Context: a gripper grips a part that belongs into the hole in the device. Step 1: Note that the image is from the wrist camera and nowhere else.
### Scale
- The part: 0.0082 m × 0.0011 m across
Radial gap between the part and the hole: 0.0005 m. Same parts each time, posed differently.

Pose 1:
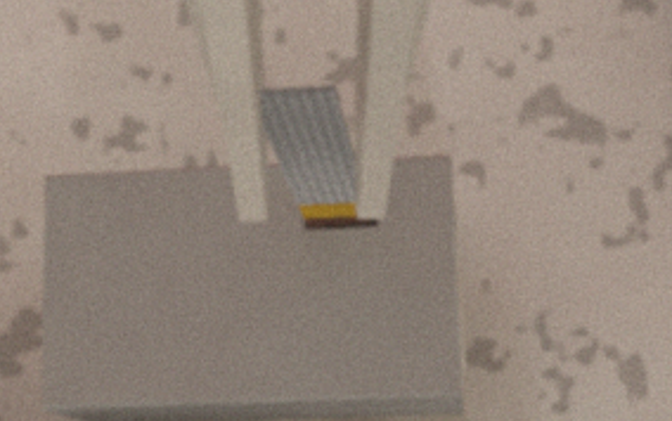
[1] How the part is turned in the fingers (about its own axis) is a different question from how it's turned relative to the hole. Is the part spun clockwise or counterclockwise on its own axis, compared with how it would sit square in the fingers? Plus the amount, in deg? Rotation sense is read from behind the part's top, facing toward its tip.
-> 0 degrees

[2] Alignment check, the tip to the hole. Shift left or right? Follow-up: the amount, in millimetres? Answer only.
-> Right, 0.1 mm

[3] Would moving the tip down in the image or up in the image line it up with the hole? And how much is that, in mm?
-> Up, 0.2 mm

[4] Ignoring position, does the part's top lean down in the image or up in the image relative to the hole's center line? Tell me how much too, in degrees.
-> Up, 2 degrees

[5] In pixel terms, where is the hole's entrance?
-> (340, 218)

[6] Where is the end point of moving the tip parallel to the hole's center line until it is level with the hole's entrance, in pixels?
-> (339, 220)

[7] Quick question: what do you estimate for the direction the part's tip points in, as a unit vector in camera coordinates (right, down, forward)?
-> [0.12, 0.25, 0.96]

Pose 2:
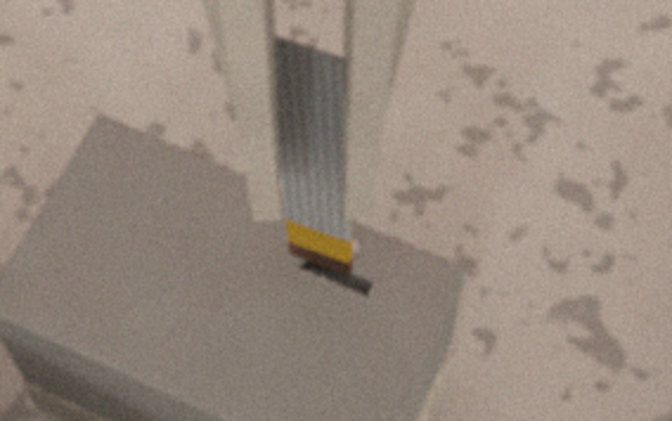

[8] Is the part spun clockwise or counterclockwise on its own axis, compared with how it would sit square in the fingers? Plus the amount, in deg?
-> Clockwise, 23 degrees

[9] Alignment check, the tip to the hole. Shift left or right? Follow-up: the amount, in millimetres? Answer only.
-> Right, 2.0 mm

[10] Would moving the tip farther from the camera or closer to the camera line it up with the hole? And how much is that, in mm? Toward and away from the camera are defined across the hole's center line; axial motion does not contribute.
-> Closer, 1.6 mm

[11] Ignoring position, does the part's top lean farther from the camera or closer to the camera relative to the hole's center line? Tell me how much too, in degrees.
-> Farther, 1 degree

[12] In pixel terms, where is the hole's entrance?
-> (337, 274)

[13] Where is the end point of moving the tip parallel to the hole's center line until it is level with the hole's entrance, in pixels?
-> (321, 262)

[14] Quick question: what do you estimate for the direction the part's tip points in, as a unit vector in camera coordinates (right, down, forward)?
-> [0.05, 0.44, 0.90]

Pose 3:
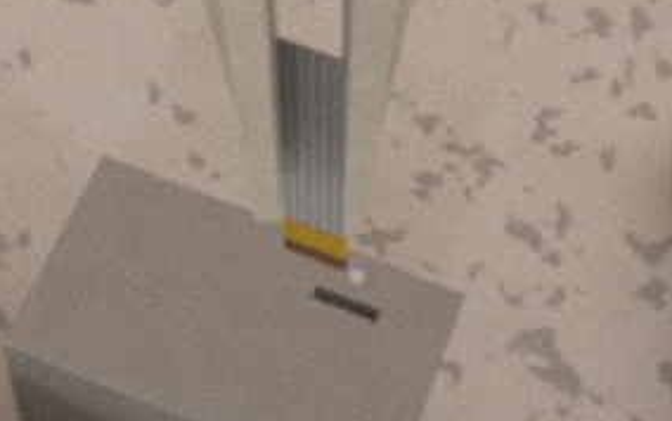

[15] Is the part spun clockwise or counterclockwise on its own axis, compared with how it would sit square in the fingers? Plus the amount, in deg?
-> Clockwise, 23 degrees

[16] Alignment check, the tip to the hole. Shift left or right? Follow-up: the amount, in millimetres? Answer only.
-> Right, 5.2 mm

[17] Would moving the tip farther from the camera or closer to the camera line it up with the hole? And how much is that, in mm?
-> Closer, 0.2 mm

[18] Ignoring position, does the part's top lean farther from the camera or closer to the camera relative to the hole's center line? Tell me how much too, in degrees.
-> Closer, 5 degrees

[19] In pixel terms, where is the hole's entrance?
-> (346, 302)

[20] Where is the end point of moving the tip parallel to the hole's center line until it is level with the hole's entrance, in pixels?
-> (308, 291)

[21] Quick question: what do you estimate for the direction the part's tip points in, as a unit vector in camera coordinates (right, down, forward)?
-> [0.02, 0.42, 0.91]

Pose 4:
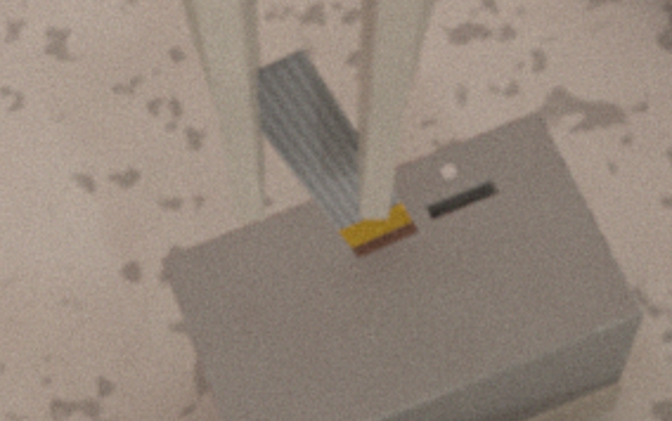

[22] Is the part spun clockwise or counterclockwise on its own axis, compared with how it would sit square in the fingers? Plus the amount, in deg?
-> Counterclockwise, 19 degrees

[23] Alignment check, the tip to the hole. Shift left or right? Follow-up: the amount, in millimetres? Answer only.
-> Right, 9.6 mm

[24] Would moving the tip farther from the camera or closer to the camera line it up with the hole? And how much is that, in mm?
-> Farther, 6.6 mm

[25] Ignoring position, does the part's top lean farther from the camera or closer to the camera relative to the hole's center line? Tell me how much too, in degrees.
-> Closer, 2 degrees

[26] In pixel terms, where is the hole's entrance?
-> (461, 198)

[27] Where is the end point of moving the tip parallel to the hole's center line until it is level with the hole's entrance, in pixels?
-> (388, 248)

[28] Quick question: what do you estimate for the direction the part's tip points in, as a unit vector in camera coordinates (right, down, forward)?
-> [0.29, 0.35, 0.89]

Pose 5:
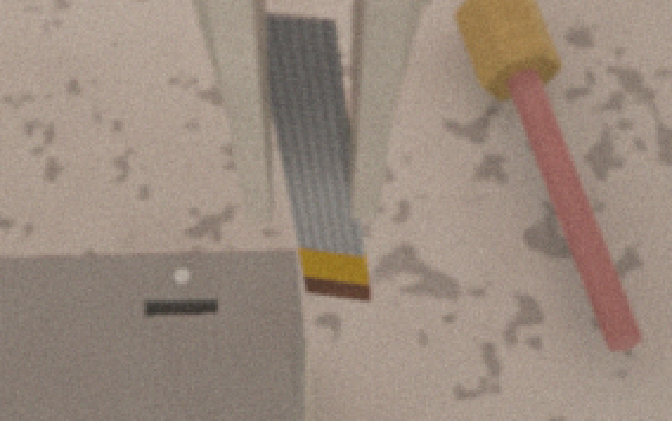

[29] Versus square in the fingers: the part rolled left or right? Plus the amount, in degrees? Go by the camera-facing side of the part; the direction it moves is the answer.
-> Left, 14 degrees

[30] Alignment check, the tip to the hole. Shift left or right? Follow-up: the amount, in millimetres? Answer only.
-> Left, 19.8 mm

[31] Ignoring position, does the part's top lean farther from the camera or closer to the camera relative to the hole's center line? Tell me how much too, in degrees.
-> Farther, 8 degrees

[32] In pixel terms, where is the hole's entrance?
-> (181, 306)

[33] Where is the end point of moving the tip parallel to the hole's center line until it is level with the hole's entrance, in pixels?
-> (339, 300)

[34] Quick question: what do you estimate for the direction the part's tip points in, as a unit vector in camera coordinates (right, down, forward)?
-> [0.11, 0.58, 0.81]

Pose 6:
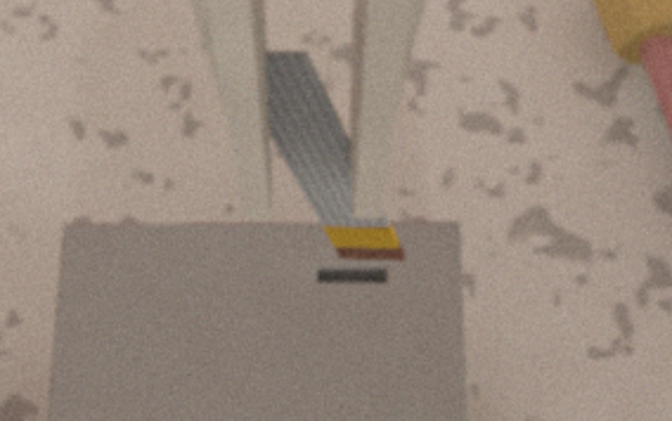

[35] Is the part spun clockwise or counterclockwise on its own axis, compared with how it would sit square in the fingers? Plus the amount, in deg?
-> Clockwise, 8 degrees

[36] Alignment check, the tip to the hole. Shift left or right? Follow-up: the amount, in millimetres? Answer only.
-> Left, 2.7 mm

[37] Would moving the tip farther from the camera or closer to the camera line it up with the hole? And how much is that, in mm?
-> Farther, 0.7 mm

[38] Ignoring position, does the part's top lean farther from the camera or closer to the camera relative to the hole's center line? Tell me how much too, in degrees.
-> Farther, 1 degree

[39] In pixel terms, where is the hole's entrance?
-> (351, 274)

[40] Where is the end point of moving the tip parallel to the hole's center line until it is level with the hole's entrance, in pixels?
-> (372, 279)

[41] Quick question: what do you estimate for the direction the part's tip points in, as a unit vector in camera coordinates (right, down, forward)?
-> [0.25, 0.41, 0.88]

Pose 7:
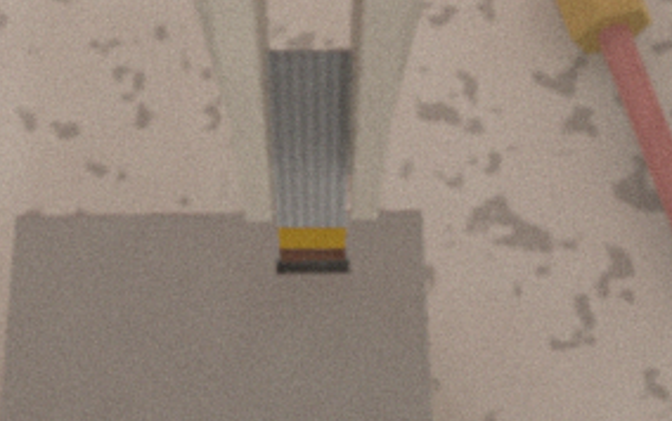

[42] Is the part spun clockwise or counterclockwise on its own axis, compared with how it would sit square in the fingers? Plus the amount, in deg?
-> 0 degrees

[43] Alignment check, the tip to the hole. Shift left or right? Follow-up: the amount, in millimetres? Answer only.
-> 0.0 mm

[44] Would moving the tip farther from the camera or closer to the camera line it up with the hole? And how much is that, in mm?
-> 0.0 mm

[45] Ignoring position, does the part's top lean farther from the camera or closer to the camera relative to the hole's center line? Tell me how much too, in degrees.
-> 0 degrees

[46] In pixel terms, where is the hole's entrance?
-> (312, 265)

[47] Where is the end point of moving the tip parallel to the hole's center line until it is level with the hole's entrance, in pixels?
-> (312, 265)

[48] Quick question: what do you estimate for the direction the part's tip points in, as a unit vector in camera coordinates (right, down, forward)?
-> [0.02, 0.42, 0.91]

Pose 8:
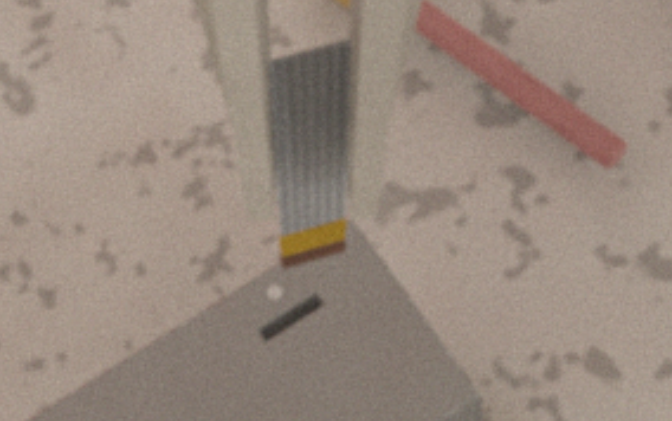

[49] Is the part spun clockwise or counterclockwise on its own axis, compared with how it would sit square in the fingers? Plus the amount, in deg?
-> Counterclockwise, 17 degrees

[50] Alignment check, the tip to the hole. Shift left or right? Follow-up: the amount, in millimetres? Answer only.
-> Left, 5.2 mm

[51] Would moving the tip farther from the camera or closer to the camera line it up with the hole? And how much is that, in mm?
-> Closer, 2.4 mm

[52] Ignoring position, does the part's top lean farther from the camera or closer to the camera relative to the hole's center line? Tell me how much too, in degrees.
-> Closer, 4 degrees

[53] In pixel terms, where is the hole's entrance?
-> (291, 316)

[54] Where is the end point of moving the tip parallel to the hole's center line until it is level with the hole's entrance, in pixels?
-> (322, 288)

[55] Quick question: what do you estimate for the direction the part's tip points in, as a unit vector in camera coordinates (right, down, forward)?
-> [0.02, 0.42, 0.91]
